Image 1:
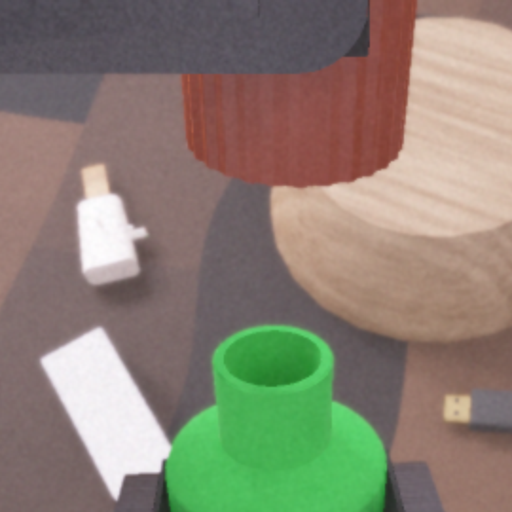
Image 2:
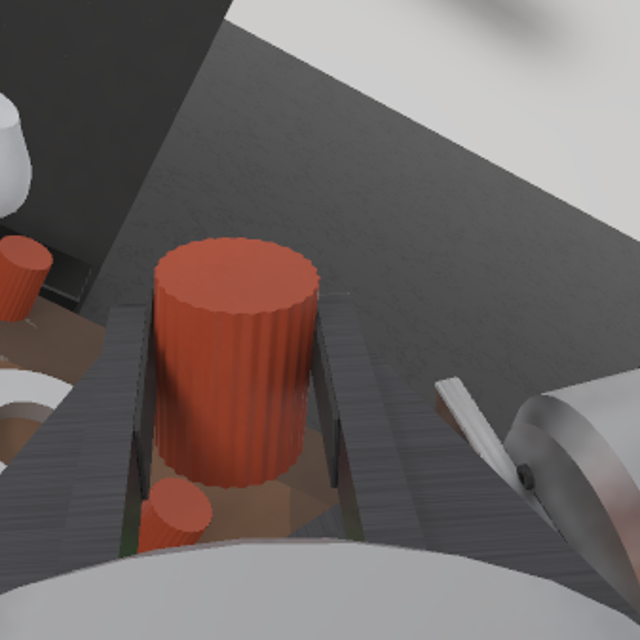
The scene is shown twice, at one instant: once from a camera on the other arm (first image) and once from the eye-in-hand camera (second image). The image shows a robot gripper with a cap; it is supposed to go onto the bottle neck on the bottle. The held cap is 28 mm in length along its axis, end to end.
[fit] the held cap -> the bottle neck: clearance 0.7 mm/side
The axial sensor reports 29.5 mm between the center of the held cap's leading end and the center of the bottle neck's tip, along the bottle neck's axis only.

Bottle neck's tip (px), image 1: [272, 357]
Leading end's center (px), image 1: [295, 138]
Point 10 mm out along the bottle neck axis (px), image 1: [270, 288]
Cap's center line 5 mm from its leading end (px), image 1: [295, 87]
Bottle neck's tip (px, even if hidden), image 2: [208, 596]
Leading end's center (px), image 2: [229, 438]
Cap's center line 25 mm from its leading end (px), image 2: [236, 290]
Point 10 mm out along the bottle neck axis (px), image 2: [207, 551]
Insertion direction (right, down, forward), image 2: [-0.03, 0.87, 0.49]
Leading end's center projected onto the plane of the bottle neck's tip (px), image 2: [230, 577]
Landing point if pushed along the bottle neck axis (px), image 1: [298, 375]
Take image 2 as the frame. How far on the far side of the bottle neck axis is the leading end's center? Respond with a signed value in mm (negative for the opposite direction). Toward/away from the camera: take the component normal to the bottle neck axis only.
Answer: 4
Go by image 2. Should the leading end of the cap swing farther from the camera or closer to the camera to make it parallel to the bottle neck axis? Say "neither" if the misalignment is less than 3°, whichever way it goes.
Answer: neither
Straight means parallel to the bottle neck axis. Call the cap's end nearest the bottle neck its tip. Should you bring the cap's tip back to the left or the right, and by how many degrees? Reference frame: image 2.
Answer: The right, 2°
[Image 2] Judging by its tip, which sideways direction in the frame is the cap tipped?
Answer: Left
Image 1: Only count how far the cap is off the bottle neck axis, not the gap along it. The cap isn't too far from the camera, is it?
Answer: No, it isn't.
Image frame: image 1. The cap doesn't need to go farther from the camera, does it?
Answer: Yes, it does.
